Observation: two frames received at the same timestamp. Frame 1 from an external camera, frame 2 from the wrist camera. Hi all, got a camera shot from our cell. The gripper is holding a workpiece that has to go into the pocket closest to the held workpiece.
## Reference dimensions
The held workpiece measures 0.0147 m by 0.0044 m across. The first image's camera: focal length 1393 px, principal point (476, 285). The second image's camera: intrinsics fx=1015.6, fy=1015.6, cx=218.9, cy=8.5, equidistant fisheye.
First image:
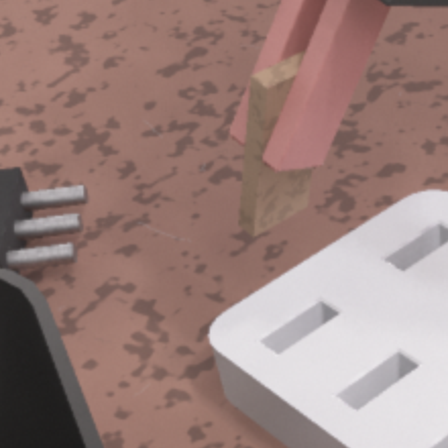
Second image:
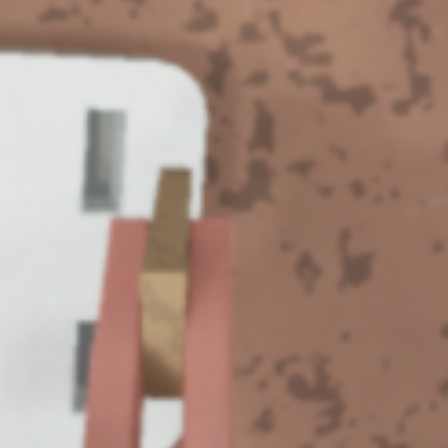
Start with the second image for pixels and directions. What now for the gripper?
Swing the workpiece's tail end 15° right and 6° up in the image, pivoting on its tip. Turn it 4° clockwise, as seen from its tail end. Move the workpiece 5.9 mm left and 3.5 mm up in the image. Then guide it straight in.
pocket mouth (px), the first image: (299, 325)
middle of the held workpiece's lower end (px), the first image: (273, 216)
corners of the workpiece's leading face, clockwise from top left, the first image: (238, 226), (292, 195), (307, 207), (253, 238)
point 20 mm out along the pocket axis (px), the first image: (283, 250)
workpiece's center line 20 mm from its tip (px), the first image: (281, 141)
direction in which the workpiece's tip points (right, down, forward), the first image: [-0.18, 0.69, 0.70]
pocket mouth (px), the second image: (105, 161)
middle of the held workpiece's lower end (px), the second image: (175, 216)
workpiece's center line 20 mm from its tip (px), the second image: (169, 272)
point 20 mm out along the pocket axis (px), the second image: (127, 188)
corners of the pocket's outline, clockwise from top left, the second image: (87, 108), (128, 110), (122, 214), (81, 213)
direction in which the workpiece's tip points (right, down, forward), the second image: [-0.01, -0.14, 0.99]
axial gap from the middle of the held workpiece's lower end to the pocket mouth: 23.7 mm
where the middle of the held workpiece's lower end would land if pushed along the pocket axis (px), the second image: (142, 182)
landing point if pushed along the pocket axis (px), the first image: (292, 305)
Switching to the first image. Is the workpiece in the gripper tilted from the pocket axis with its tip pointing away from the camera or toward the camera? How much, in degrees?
9° away
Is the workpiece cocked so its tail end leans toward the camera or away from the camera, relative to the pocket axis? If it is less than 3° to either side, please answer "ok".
toward
